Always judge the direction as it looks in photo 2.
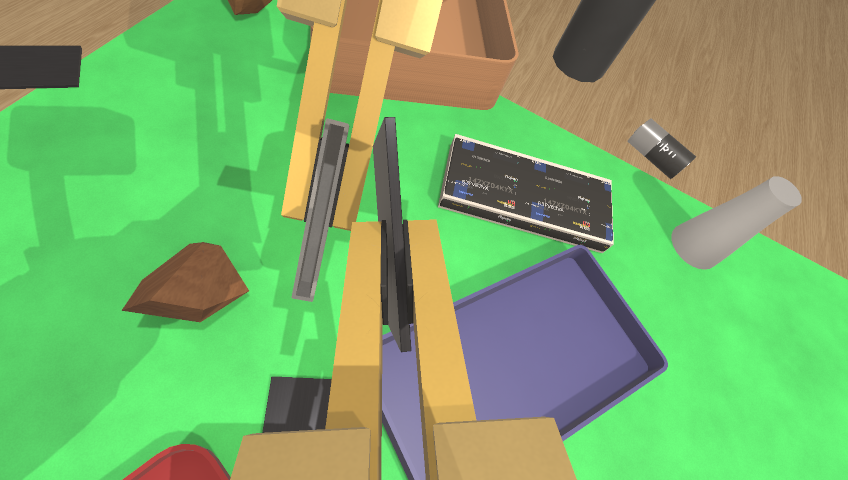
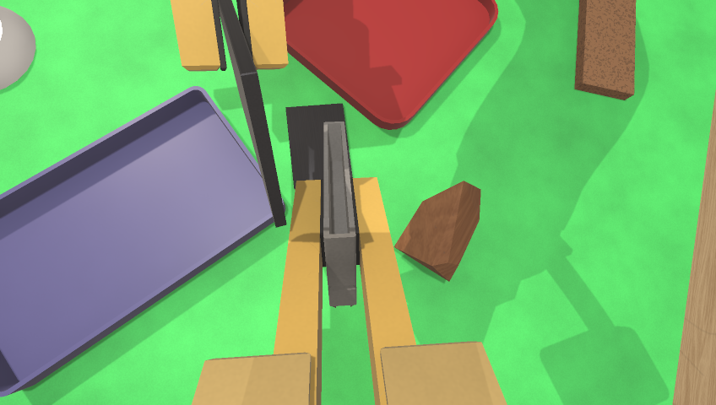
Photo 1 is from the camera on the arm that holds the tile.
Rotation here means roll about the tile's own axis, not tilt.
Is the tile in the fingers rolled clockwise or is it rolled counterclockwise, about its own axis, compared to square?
counterclockwise
